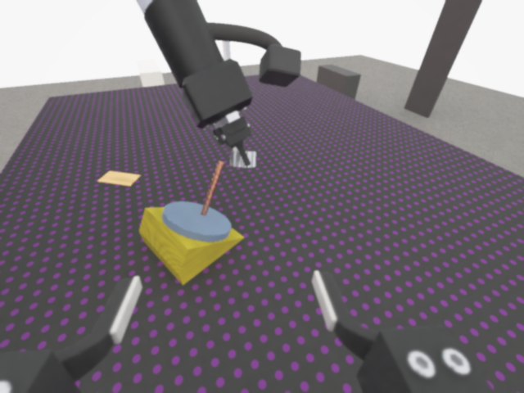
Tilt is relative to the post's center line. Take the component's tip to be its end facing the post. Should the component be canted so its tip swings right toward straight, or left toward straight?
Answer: Left
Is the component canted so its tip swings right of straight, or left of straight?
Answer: Right
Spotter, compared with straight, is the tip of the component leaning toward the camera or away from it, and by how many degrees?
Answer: Toward the camera, 5°
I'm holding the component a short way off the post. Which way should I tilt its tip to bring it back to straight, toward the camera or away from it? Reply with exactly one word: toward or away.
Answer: away
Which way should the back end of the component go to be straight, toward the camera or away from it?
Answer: Toward the camera, by 5°.
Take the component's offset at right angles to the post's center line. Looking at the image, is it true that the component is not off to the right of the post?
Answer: No
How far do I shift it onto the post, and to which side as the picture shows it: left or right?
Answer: 22.3 mm to the left
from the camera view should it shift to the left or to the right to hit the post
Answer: to the left
